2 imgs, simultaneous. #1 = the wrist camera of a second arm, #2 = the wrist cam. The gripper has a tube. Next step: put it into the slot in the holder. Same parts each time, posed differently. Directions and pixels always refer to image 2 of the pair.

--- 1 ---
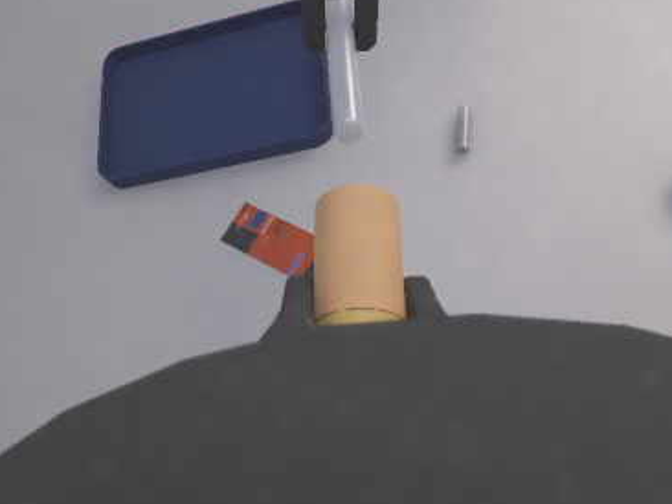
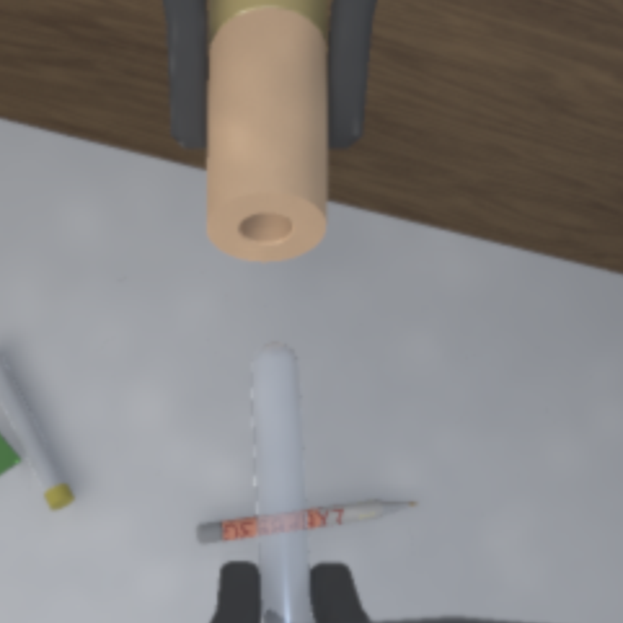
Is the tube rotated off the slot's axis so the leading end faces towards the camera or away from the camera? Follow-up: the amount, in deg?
0 degrees
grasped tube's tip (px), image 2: (273, 345)

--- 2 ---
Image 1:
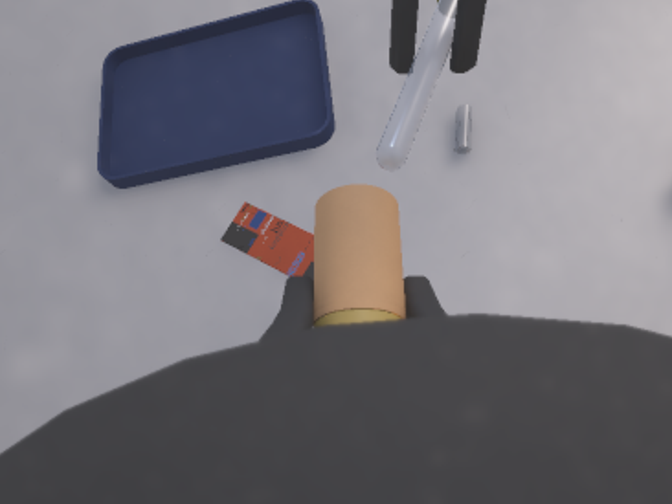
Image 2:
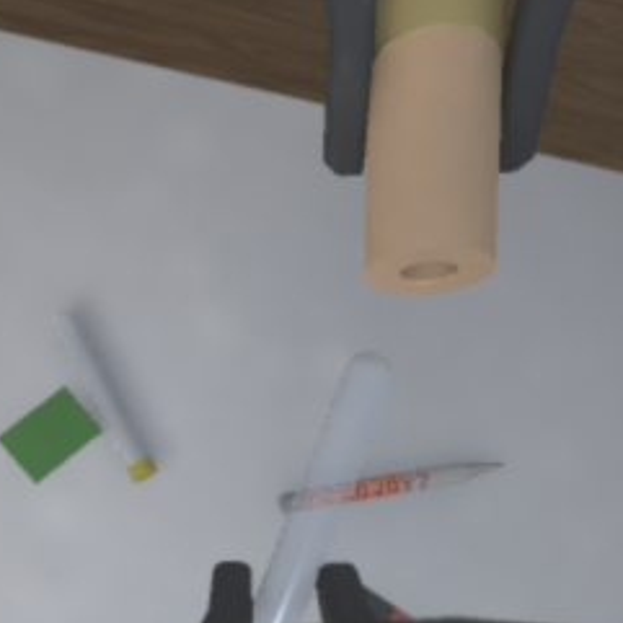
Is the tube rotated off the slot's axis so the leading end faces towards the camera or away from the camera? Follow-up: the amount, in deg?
away, 7 degrees
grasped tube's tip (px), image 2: (377, 354)
